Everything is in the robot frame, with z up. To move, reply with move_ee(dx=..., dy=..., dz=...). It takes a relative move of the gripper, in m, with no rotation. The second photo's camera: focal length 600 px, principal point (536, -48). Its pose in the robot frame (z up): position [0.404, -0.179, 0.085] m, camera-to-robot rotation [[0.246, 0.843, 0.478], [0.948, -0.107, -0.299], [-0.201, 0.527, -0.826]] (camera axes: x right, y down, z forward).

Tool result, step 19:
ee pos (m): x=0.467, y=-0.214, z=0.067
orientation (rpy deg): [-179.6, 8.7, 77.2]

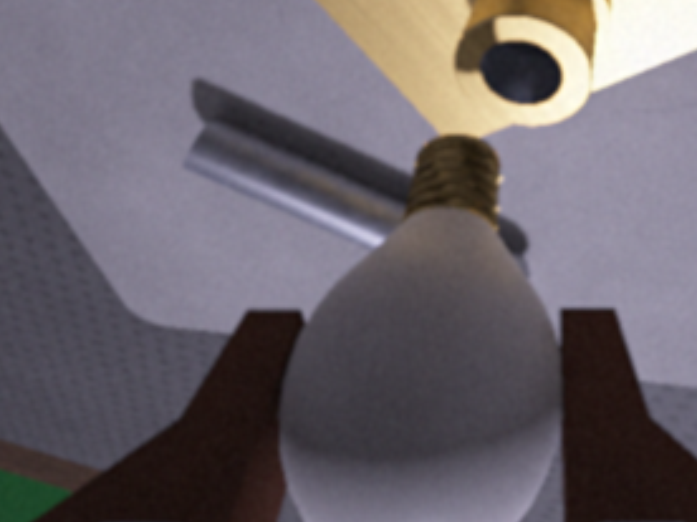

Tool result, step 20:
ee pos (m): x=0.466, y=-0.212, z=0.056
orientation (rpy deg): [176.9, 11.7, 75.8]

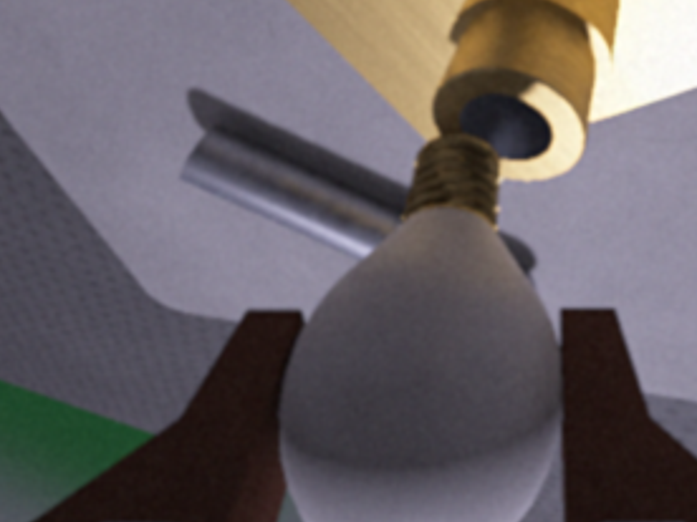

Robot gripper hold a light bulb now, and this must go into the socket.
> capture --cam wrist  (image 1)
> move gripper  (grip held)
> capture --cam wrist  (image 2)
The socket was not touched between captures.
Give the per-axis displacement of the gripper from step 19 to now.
x=-0.001, y=0.002, z=-0.011
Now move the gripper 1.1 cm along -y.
move_ee(dx=0.000, dy=-0.011, dz=0.000)
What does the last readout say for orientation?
[176.9, 11.7, 75.8]
